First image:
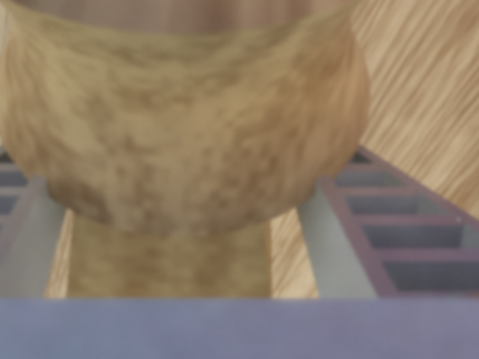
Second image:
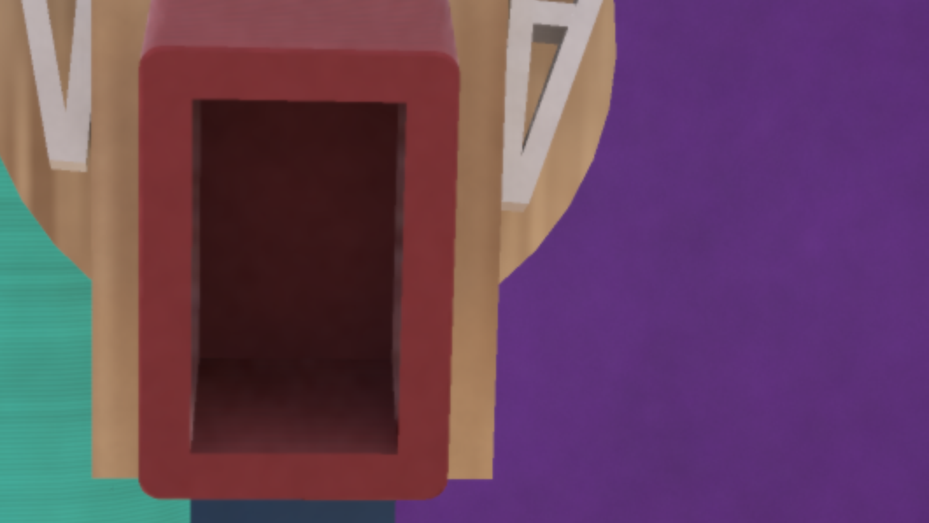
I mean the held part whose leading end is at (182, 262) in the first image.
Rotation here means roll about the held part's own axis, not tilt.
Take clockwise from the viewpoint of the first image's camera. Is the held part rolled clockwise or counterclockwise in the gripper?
Clockwise
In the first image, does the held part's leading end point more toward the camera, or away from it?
Away
